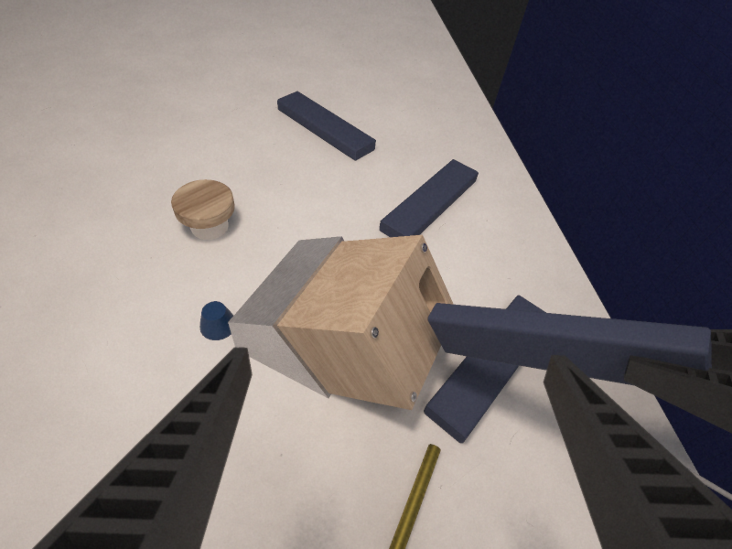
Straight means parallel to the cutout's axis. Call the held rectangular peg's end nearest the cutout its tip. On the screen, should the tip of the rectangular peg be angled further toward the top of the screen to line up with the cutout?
No

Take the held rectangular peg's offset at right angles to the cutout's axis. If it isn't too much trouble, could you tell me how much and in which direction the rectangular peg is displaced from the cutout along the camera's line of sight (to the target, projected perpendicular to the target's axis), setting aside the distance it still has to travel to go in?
13 mm toward the camera

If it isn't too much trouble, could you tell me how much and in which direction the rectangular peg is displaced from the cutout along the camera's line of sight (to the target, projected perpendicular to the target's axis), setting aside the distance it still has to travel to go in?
13 mm toward the camera

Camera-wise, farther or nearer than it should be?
Nearer

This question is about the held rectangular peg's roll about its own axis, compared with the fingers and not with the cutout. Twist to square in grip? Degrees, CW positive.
+21°

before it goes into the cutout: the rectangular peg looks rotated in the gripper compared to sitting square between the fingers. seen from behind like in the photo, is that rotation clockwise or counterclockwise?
counterclockwise

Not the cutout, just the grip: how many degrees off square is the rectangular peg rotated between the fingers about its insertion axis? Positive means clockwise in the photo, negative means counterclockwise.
-21°

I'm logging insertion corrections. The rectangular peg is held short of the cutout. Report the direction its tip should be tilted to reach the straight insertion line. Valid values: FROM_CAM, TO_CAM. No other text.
TO_CAM

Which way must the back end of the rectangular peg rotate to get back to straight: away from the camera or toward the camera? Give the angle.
Away from the camera, 3°

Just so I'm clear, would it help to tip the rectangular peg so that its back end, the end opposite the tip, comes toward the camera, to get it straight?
No

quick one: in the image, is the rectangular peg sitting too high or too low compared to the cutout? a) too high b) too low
b
